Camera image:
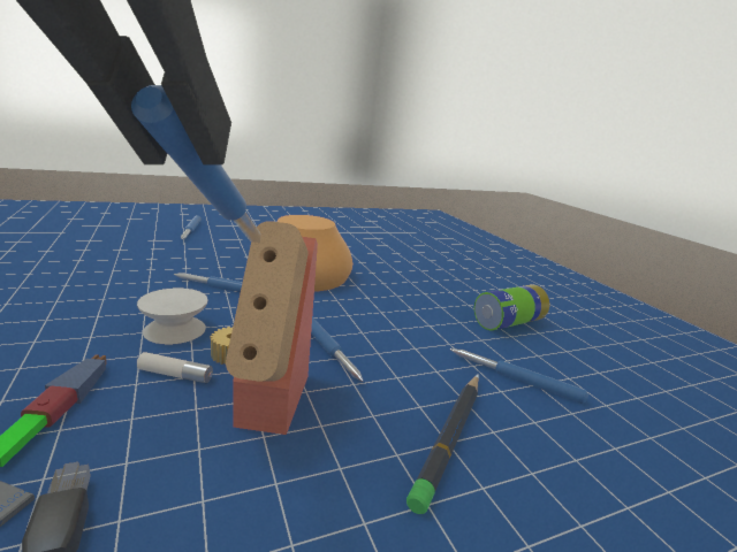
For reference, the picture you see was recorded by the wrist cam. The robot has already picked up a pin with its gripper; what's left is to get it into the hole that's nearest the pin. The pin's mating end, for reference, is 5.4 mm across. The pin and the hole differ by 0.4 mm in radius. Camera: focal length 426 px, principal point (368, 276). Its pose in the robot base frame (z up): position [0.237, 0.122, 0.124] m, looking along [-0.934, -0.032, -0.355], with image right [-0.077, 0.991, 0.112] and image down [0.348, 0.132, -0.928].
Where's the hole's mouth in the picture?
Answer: (269, 255)

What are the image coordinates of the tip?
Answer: (259, 242)

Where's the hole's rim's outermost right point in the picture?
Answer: (275, 255)

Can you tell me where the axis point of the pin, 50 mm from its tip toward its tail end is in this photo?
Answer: (219, 190)

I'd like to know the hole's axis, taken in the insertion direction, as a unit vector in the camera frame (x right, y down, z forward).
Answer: [0.00, 0.24, 0.97]

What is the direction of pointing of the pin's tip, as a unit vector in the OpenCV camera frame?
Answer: [0.00, 0.25, 0.97]

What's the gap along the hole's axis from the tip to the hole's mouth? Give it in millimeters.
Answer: 23.1 mm

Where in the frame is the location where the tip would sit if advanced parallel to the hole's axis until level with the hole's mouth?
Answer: (271, 257)

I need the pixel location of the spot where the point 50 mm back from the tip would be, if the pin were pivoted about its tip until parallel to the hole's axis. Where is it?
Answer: (219, 190)

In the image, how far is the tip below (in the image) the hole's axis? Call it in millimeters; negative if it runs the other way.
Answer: 1.2

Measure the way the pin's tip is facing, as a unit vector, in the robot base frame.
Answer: [-0.82, 0.00, -0.57]

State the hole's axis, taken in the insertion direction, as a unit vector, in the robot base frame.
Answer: [-0.82, 0.00, -0.57]

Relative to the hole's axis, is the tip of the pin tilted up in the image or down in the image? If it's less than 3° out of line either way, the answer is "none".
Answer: none

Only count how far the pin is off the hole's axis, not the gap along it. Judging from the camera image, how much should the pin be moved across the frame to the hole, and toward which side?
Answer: 1.2 mm toward the left

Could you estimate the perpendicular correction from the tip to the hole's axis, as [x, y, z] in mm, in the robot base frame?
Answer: [-0.6, -1.3, 0.9]

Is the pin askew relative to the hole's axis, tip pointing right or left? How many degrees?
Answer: 0°

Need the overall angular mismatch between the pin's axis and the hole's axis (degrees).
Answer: 0°
